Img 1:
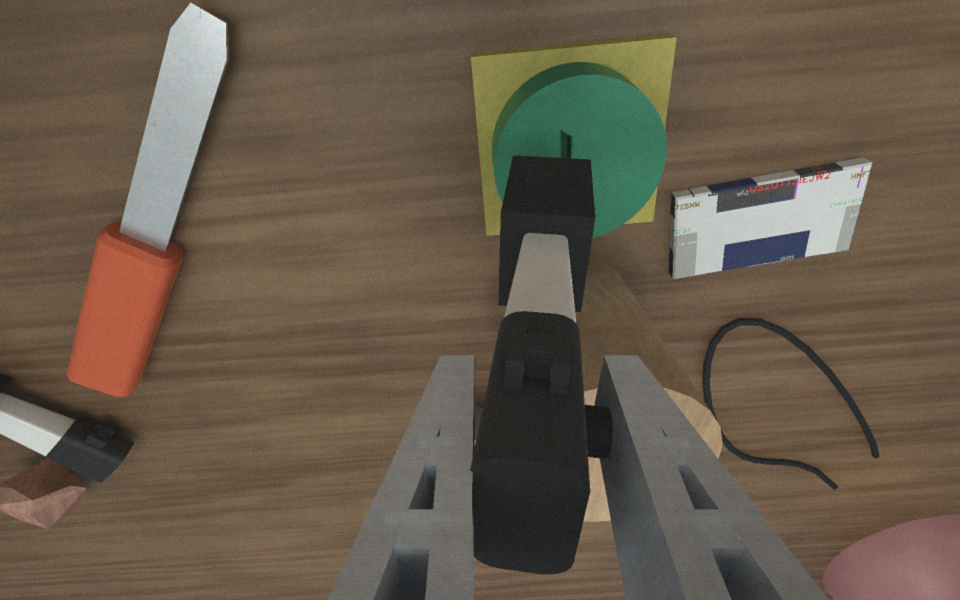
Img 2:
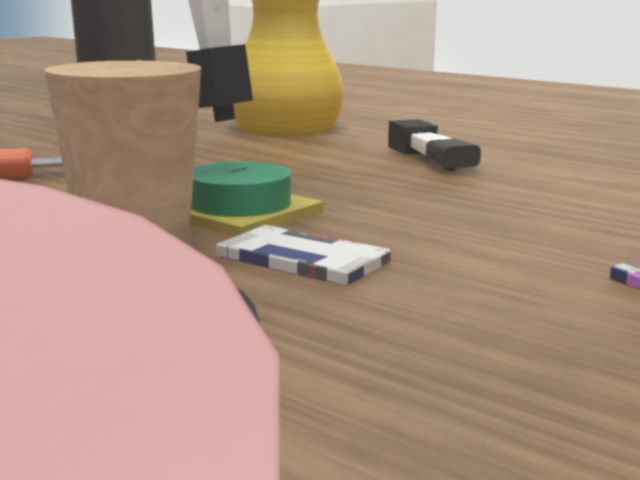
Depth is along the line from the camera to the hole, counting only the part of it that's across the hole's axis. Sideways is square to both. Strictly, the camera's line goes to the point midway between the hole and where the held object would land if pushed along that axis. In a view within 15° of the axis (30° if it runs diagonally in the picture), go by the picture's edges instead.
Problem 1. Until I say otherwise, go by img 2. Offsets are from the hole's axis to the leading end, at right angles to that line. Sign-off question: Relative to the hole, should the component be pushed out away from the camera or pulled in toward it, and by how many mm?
In toward the camera, 6 mm
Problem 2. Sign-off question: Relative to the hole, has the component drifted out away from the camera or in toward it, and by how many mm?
Out away from the camera, 6 mm
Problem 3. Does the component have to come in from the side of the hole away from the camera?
Yes
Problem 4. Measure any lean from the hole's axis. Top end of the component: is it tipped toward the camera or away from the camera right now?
away
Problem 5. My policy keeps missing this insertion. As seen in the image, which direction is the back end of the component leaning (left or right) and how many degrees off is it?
Left, 7 degrees
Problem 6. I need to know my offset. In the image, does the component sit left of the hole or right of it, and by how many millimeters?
Left of it, 5 mm
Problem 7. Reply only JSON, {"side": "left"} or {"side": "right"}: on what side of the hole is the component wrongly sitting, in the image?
{"side": "left"}
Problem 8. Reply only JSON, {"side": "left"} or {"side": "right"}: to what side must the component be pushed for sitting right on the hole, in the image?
{"side": "right"}
